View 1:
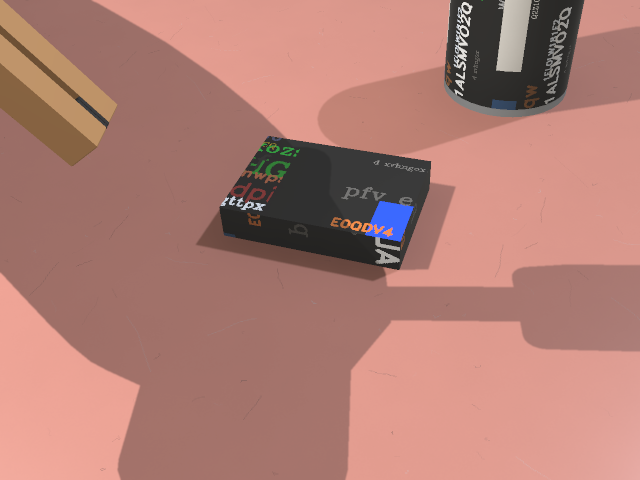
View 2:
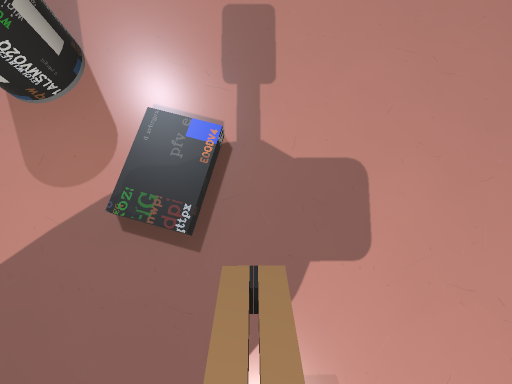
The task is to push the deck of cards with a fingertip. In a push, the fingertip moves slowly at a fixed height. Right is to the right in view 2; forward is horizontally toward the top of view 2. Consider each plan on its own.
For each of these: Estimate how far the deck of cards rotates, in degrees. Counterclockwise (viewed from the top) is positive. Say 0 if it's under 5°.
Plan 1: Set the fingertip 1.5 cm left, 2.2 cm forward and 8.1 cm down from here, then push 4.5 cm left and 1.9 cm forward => -23
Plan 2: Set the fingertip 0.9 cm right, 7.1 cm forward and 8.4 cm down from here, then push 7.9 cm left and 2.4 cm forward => 20
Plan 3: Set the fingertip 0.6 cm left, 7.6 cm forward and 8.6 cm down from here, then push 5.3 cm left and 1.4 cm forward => 16
